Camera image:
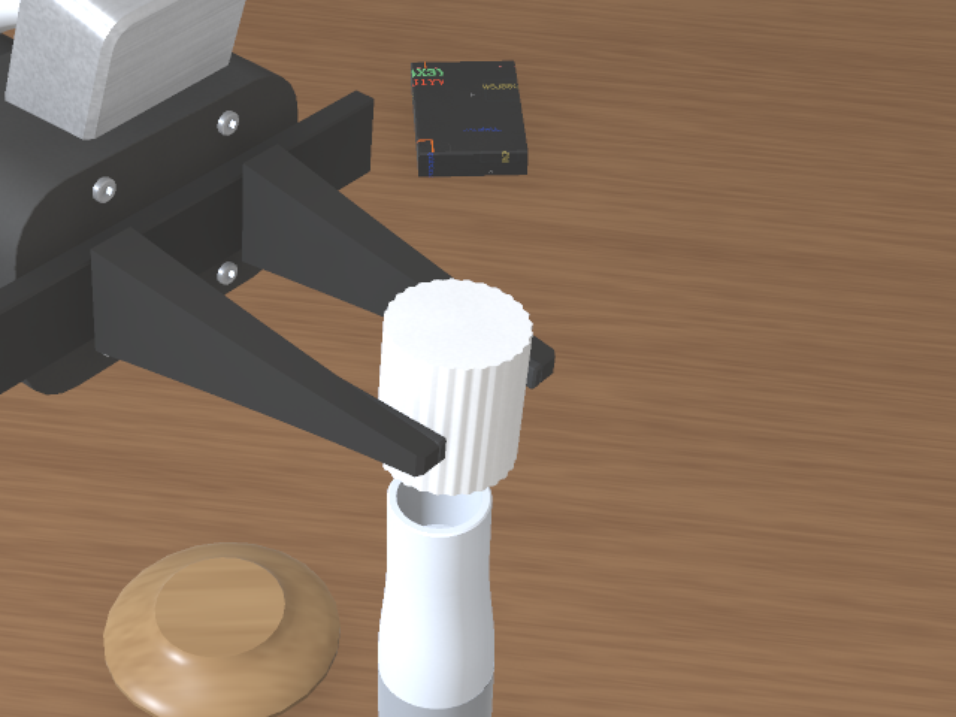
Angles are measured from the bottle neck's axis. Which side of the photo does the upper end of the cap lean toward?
The right.
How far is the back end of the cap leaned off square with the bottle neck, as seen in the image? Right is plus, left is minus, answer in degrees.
3°
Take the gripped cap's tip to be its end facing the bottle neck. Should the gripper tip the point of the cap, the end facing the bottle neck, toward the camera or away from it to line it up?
Away from it
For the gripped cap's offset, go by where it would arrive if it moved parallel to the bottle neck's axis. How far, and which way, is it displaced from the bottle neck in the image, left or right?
1 mm right
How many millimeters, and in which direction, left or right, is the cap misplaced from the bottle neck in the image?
1 mm, right
